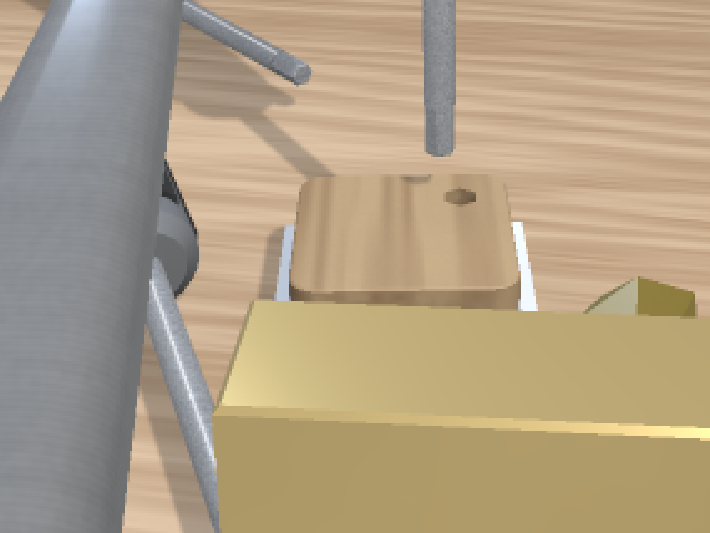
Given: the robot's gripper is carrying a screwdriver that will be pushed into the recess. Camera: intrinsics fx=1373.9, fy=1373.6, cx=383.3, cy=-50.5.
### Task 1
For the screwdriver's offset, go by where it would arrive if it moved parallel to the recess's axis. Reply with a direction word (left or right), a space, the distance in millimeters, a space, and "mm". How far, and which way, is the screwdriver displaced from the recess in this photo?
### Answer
left 3.9 mm
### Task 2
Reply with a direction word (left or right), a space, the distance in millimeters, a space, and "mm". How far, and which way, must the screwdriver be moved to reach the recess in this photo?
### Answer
right 3.9 mm
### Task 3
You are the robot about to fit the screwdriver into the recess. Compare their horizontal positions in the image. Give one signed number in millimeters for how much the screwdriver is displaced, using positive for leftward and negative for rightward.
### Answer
+3.9 mm
